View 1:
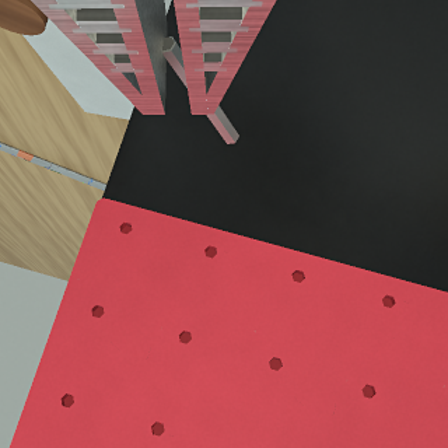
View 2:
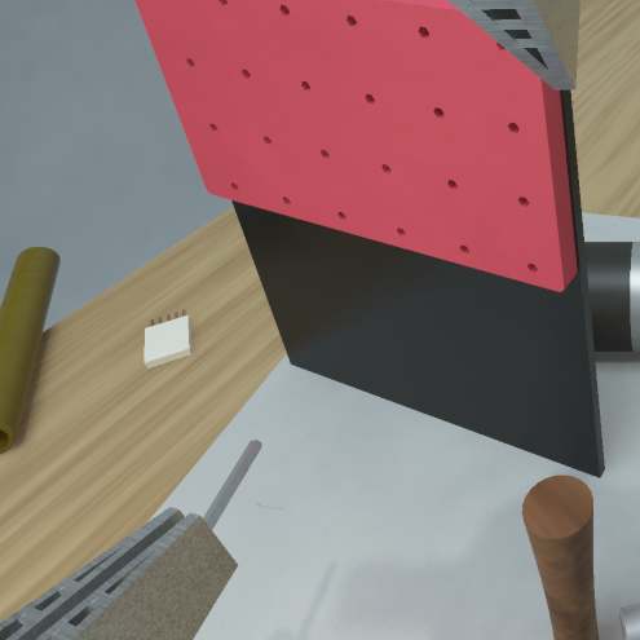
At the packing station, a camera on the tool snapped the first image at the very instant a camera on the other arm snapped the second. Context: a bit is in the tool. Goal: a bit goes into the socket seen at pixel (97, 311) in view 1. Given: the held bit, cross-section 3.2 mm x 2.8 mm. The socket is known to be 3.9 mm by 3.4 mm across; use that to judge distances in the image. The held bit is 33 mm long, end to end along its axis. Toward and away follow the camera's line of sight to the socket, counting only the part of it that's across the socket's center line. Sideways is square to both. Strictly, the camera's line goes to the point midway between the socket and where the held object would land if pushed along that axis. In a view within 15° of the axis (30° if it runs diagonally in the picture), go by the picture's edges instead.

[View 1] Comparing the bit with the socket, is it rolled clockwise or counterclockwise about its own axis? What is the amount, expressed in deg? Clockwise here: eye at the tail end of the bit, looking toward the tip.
Unclear from this view: somewhere between 11.0 degrees counterclockwise and 41.0 degrees counterclockwise. I'd look again from closer, or from another side.

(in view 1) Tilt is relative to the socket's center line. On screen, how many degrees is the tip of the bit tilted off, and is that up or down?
6.1°, down

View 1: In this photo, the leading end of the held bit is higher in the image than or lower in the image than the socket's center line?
higher
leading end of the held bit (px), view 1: [231, 137]
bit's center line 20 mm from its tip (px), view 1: [194, 84]
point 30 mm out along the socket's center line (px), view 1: [78, 290]
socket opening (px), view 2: [523, 201]
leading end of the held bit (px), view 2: [256, 443]
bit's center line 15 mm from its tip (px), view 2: [224, 496]
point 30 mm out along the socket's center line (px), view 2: [464, 260]
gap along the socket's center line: 0.0819 m
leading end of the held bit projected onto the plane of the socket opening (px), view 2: [452, 254]
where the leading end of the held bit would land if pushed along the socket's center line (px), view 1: [232, 245]

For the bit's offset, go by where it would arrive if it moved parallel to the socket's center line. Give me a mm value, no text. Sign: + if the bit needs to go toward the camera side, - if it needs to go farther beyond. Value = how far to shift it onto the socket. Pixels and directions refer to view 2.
42.6

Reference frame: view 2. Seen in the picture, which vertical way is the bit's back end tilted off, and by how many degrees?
Down, 14.6°

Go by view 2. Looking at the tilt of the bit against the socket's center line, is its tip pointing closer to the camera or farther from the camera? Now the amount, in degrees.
12.5 degrees farther

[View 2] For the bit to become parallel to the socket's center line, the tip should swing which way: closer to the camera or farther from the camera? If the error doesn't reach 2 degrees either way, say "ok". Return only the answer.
closer
